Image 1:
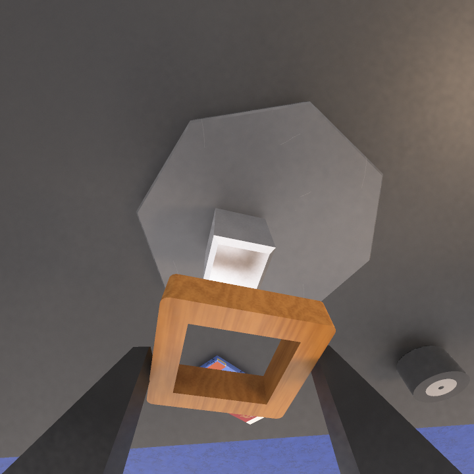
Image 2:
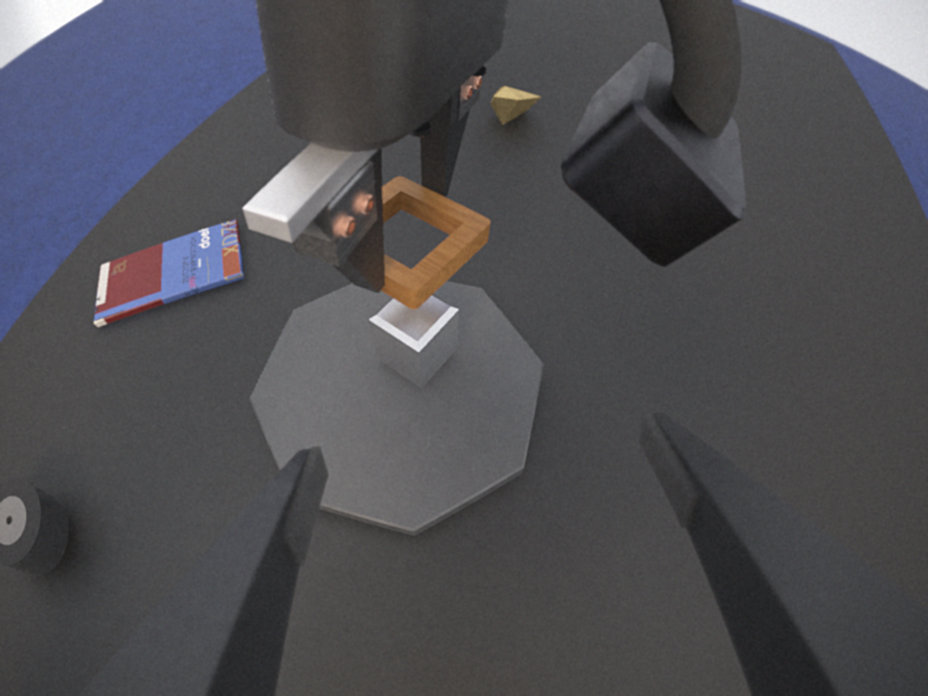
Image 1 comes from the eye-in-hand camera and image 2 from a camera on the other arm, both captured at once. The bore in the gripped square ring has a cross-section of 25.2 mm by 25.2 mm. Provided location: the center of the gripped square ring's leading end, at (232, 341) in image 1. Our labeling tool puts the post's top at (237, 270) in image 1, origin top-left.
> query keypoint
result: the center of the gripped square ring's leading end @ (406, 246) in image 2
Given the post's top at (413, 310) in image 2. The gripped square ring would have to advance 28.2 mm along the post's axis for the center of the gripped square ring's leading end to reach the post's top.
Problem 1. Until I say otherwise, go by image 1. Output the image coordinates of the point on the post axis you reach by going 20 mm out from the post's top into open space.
(241, 311)
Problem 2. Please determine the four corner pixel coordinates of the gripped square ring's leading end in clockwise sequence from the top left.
(170, 271), (326, 301), (276, 390), (154, 374)
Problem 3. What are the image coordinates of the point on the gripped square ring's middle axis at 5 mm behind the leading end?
(232, 358)
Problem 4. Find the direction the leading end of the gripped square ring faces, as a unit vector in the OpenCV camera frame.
[-0.02, -0.47, 0.88]
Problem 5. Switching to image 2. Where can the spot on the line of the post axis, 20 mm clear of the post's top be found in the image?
(410, 272)
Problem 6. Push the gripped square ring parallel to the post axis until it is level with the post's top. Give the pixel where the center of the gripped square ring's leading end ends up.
(410, 302)
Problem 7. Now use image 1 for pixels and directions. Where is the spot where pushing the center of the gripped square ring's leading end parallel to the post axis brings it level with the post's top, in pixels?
(229, 276)
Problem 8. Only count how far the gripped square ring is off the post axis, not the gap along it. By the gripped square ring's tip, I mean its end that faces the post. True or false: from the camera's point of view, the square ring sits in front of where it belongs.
False
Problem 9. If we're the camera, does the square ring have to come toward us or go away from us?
toward us
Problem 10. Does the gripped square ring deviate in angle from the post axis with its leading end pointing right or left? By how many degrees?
2° right
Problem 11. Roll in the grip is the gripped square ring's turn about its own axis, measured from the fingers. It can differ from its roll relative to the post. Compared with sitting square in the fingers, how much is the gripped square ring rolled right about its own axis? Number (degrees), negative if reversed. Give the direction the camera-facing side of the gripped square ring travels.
14
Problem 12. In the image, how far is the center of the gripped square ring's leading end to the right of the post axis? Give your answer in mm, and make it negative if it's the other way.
-3.1
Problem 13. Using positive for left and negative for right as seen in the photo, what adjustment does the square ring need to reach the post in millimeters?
-3.1 mm
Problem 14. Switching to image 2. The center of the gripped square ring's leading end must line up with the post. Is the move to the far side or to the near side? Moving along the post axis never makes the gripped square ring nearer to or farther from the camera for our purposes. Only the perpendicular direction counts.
Near side
